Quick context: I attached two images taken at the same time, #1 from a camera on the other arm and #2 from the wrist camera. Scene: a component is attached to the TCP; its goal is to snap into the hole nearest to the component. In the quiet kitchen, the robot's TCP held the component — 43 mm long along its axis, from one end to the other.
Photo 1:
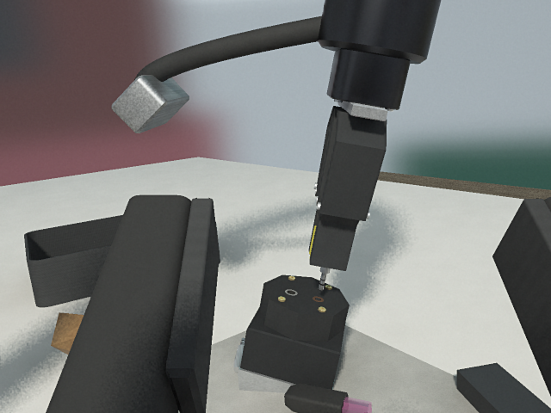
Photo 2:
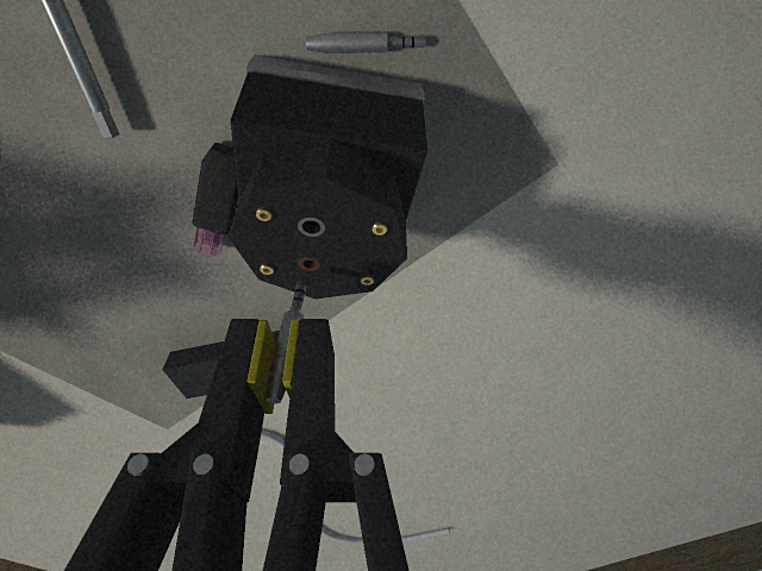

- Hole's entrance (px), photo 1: [318, 299]
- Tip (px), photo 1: [320, 289]
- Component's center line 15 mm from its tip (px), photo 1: [324, 270]
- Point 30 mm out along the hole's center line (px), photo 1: [326, 258]
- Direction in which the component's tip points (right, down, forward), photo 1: [-0.16, 0.92, 0.35]
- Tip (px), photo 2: [302, 282]
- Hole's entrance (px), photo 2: [308, 264]
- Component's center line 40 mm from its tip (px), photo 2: [276, 390]
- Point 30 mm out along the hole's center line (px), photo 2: [299, 337]
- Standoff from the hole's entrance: 8 mm
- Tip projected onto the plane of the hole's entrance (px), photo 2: [304, 264]
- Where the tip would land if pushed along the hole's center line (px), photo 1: [318, 300]

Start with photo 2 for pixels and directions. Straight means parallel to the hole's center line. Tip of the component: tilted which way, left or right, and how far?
5° to the right

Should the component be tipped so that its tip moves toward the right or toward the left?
Its tip should move toward the left.
